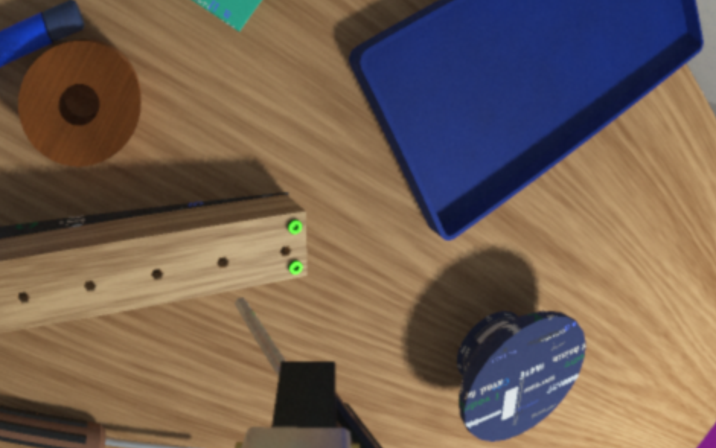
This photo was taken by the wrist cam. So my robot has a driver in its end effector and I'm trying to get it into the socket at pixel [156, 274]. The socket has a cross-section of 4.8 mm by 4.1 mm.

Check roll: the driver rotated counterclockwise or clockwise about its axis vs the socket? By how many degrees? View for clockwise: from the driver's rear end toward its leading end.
Unclear from this view: somewhere between 27.0 degrees clockwise and 8.0 degrees counterclockwise. I'd look again from closer, or from another side.
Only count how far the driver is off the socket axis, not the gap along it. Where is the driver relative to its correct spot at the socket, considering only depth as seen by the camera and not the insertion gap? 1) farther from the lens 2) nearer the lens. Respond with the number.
1
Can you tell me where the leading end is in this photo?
(240, 302)
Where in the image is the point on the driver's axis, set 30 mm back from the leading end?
(269, 349)
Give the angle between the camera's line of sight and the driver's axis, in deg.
33.6 degrees
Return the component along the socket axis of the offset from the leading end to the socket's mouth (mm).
32.2 mm
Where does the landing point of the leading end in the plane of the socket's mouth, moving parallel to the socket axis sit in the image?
(216, 263)
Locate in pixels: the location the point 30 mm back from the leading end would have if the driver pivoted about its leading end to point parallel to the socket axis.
(269, 349)
